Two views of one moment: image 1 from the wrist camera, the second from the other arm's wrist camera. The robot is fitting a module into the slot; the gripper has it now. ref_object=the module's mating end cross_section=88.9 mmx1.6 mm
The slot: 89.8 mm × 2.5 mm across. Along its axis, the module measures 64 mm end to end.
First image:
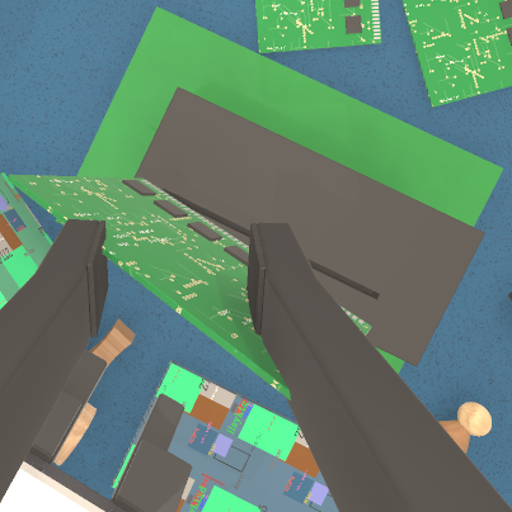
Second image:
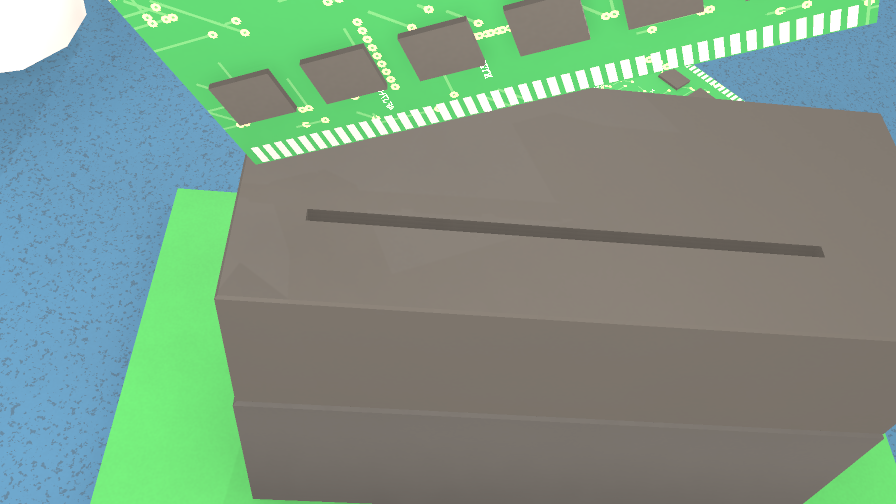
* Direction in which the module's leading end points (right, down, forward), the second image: [0.33, 0.50, 0.80]
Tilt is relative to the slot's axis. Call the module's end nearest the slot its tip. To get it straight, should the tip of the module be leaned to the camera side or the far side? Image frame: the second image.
Lean it 13° to the camera side.
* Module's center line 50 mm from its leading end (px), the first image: [163, 264]
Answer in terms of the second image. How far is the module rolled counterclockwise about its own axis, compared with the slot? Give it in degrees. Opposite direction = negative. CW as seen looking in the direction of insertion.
-1
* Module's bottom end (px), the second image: [532, 98]
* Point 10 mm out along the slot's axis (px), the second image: [586, 195]
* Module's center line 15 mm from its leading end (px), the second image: [502, 20]
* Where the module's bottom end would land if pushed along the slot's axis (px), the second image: [499, 227]
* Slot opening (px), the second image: [572, 233]
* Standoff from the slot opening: 29 mm
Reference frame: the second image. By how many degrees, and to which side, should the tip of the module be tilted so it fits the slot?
23° to the left
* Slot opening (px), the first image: [268, 243]
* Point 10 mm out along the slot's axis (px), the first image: [271, 249]
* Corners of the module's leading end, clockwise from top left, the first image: [148, 181], [364, 321], [362, 326], [146, 185]
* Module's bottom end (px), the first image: [243, 245]
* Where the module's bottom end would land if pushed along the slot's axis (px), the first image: [239, 227]
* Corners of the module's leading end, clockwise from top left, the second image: [269, 154], [854, 19], [858, 27], [268, 162]
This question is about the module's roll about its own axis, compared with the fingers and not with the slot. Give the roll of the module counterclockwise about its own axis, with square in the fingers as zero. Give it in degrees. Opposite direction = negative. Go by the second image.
-28
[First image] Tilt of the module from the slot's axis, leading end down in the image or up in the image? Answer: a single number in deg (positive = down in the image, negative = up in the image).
+6
